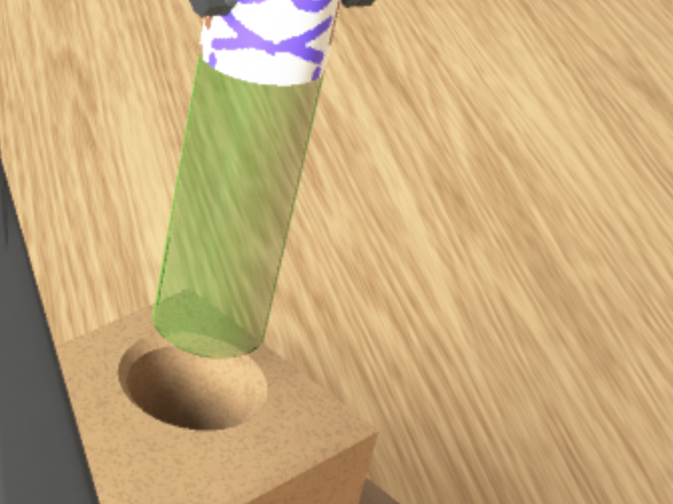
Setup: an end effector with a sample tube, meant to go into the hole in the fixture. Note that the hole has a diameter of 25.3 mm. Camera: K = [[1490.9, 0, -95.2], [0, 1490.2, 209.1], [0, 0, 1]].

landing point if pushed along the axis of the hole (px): (199, 374)
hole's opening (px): (192, 379)
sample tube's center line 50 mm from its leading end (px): (254, 97)
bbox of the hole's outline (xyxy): [128, 338, 256, 423]
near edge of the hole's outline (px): (184, 421)
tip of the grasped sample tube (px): (207, 328)
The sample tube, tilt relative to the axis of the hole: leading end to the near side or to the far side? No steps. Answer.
near side
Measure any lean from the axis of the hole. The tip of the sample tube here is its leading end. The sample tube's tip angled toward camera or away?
toward
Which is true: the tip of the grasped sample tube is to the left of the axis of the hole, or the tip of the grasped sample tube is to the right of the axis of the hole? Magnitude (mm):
right, 1.1 mm
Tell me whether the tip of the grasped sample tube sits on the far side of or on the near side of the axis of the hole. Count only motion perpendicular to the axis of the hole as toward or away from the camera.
far side
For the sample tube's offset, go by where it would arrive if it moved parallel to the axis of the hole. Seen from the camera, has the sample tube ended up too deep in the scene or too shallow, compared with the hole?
Too deep
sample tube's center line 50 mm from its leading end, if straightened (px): (249, 106)
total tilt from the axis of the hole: 4 degrees
